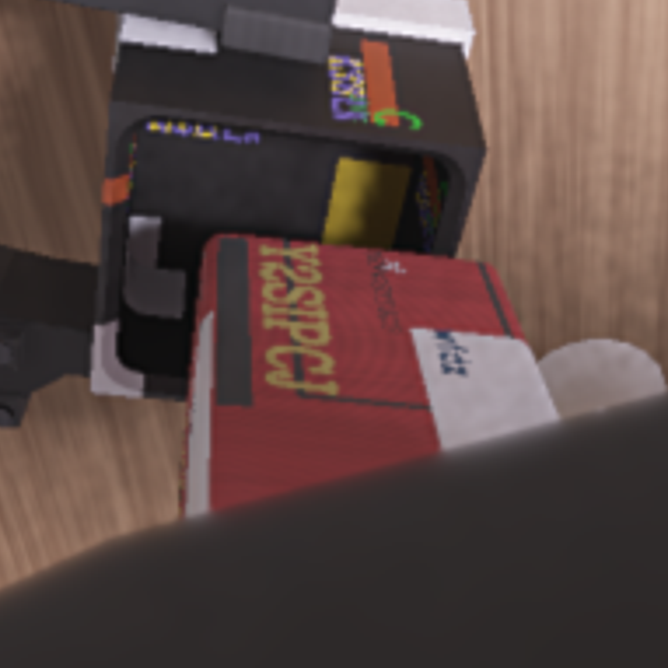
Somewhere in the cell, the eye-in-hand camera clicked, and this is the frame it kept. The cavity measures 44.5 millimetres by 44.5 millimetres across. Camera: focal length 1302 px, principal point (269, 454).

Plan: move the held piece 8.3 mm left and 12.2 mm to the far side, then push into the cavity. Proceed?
Not yet. That move goes the wrong way. Swing the held piece's rear end 11° to the far side, pivoting on its leading end. Shift the held piece 8.3 mm left and 12.2 mm to the near side. Then slide it straight in.

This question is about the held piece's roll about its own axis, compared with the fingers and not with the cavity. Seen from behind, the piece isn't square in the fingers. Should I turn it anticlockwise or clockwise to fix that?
anticlockwise

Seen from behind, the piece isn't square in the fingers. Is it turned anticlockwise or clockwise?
clockwise

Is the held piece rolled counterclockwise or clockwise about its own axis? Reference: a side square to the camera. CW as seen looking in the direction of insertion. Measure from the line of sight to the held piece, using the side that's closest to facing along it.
clockwise

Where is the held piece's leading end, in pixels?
(333, 378)

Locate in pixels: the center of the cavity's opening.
(273, 280)

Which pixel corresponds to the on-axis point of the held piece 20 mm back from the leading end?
(343, 450)

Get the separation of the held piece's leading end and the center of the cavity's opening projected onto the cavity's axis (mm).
8.3 mm

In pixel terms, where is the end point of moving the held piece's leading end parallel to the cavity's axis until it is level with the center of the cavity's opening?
(331, 343)

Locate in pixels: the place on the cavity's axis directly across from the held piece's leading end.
(273, 314)

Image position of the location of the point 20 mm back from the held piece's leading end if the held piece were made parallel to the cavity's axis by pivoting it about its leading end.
(338, 472)
